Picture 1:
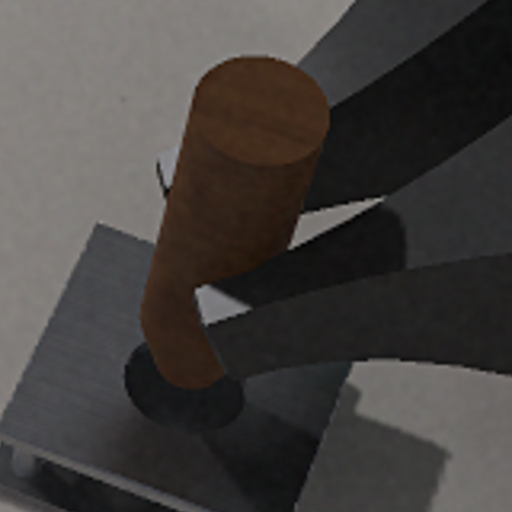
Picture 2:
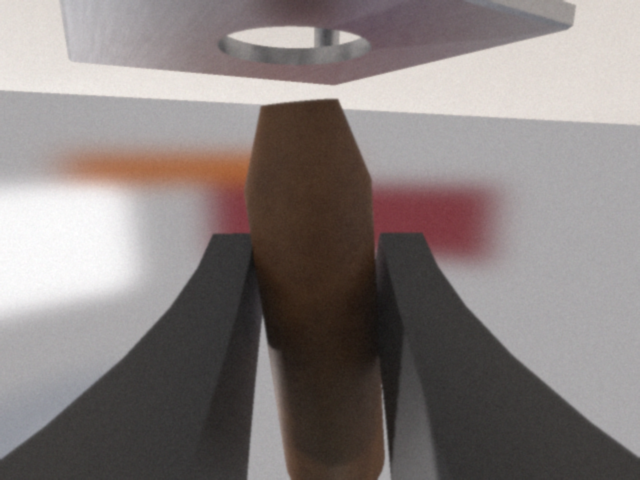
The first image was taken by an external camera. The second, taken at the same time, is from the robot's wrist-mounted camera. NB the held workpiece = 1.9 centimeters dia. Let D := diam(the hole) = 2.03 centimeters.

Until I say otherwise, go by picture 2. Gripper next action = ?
Tilt the held workpiece's tail end 5 degrees left and 4 degrees toward the camera, pivoting on its leading end. Move the held workpiece 1 mm toward the camera. Then push it straight in.
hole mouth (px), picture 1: (185, 382)
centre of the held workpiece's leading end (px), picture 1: (189, 360)
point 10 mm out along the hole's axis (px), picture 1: (198, 344)
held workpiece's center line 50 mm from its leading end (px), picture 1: (243, 170)
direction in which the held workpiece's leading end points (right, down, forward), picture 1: [-0.04, 0.49, 0.87]
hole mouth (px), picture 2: (295, 49)
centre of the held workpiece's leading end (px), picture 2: (299, 102)
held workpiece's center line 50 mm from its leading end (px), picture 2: (328, 394)
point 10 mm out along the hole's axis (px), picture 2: (296, 127)
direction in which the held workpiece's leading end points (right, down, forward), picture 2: [-0.09, -0.95, -0.31]
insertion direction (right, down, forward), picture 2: [0.00, -0.97, -0.24]
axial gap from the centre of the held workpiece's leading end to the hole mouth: 7 mm
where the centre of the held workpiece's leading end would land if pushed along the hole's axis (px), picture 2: (298, 51)
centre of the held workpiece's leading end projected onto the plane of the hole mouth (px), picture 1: (181, 385)

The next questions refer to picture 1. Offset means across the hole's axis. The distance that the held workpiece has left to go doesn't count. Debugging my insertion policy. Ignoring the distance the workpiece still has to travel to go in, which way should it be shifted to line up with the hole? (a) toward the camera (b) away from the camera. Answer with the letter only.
b

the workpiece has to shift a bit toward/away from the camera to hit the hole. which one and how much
away, 1 mm

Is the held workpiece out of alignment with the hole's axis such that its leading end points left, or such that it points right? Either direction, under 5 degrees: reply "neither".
neither

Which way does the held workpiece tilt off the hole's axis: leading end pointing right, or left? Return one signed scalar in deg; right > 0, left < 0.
1
